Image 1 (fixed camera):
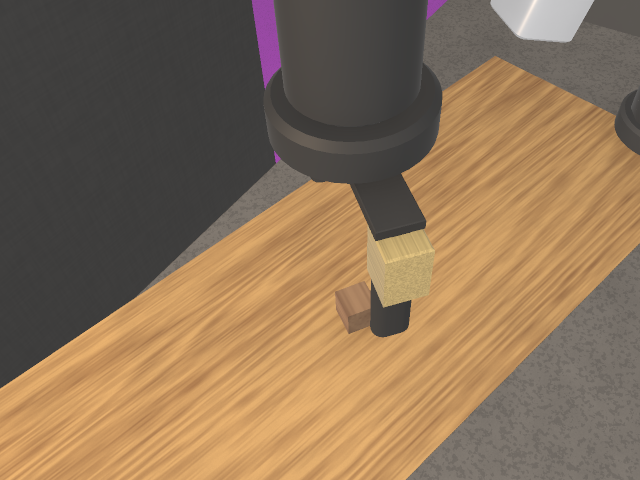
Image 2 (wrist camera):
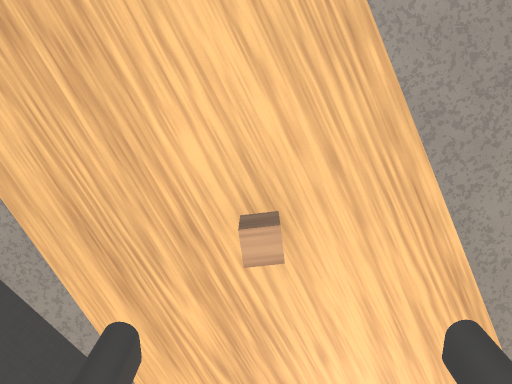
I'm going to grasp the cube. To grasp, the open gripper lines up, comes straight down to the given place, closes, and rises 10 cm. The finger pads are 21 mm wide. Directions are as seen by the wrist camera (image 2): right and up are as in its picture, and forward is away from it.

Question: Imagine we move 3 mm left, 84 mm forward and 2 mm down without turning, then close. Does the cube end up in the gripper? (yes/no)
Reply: no
